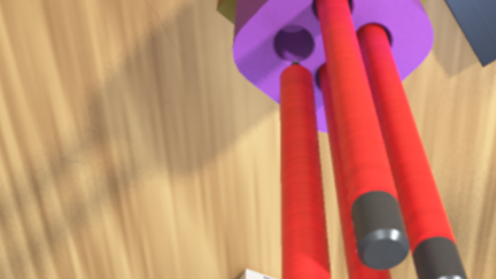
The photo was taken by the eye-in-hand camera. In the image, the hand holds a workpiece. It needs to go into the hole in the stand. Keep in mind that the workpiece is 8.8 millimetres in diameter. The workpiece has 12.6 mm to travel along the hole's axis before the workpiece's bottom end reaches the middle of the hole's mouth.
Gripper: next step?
It's lined up and straight, so guide it straight in.
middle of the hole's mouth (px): (293, 45)
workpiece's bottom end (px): (295, 61)
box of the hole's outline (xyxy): [273, 26, 313, 63]
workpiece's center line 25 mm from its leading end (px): (297, 104)
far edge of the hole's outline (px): (295, 63)
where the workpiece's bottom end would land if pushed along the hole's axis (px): (293, 42)
